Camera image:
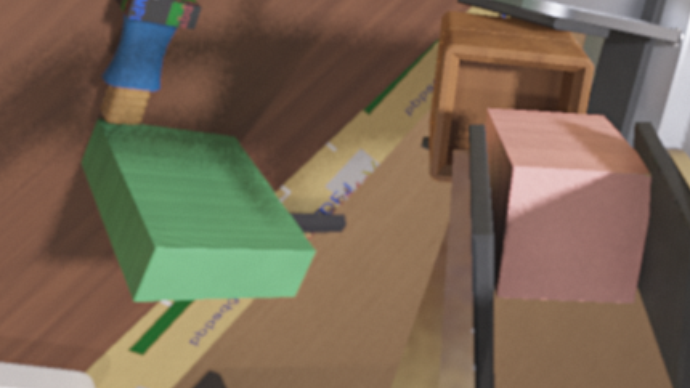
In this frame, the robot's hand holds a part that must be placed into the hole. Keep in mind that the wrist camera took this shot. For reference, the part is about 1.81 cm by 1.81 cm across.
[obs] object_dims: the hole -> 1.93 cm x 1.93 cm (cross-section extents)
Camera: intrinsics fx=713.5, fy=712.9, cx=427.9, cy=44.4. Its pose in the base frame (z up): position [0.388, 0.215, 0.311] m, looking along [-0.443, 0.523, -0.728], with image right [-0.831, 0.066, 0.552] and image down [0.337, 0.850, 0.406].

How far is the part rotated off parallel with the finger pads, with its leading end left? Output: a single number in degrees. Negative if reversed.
6

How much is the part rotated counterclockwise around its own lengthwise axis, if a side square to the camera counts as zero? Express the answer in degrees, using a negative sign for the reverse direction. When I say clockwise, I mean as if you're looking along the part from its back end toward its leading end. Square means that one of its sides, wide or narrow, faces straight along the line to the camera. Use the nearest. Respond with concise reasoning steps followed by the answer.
Across its leading end, its midline runs from (480, 163) to (594, 170)
Square to the camera, that would run from (486, 193) to (590, 140)
So it's rolled about 33° clockwise
So: -33

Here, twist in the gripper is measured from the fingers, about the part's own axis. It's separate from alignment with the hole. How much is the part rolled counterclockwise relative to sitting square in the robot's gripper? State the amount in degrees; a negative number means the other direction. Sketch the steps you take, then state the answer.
Across its leading end, its midline runs from (480, 163) to (594, 170)
Square in the fingers, that would run from (480, 170) to (595, 163)
So it's rolled about 7° clockwise
So: -7

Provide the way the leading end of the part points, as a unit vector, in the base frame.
[-0.45, 0.30, -0.84]

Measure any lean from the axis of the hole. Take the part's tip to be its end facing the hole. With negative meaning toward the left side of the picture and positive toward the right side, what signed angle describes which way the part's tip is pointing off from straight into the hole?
-5°

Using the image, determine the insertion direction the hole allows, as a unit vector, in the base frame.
[-0.52, 0.26, -0.81]

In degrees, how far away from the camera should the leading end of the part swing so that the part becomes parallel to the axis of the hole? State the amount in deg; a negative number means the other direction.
-1

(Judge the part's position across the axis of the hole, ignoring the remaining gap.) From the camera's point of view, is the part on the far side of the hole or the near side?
The far side

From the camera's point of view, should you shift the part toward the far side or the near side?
The near side

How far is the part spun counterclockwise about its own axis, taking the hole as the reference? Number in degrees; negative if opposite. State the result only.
1
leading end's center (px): (538, 166)
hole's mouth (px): (509, 122)
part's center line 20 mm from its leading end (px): (571, 229)
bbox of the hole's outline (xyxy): [445, 61, 576, 180]
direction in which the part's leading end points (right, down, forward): [-0.07, -0.24, 0.97]
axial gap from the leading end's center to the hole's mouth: 9.6 mm
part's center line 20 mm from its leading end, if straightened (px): (560, 235)
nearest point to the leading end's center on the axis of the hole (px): (516, 146)
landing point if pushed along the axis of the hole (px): (530, 141)
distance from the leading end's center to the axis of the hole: 5.0 mm
